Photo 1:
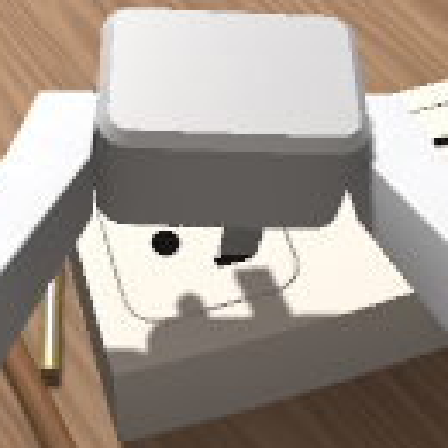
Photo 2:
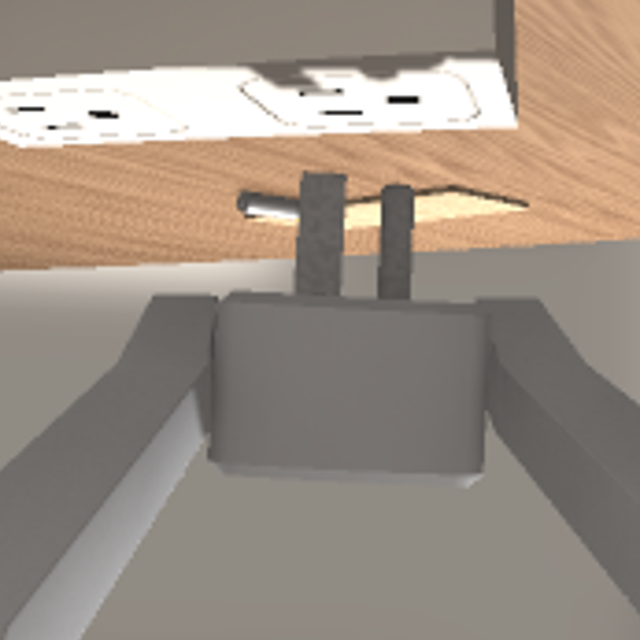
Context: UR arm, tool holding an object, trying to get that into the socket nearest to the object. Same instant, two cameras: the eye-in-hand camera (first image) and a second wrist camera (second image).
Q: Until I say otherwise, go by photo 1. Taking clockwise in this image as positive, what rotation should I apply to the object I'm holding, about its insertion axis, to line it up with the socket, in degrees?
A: -16°
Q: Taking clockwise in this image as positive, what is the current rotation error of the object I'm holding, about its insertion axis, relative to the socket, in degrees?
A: +16°
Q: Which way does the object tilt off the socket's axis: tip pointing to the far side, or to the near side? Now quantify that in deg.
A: 1 deg to the far side
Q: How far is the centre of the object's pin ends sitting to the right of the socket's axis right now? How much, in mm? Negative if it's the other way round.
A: +1.5
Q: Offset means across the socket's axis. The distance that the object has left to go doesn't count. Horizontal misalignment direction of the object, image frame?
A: right
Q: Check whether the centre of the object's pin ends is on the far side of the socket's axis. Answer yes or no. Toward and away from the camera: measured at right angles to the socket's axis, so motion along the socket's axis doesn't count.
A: no
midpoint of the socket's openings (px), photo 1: (196, 235)
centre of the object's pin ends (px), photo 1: (206, 218)
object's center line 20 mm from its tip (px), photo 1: (218, 155)
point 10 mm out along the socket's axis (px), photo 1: (199, 208)
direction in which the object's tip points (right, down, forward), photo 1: [-0.06, 0.67, 0.74]
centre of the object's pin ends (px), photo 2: (357, 183)
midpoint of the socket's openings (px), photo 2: (364, 101)
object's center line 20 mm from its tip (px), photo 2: (350, 323)
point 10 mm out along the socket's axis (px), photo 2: (363, 167)
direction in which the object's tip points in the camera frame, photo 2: [0.06, -0.98, 0.18]
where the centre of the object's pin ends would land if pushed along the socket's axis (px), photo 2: (358, 94)
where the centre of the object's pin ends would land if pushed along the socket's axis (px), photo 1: (202, 254)
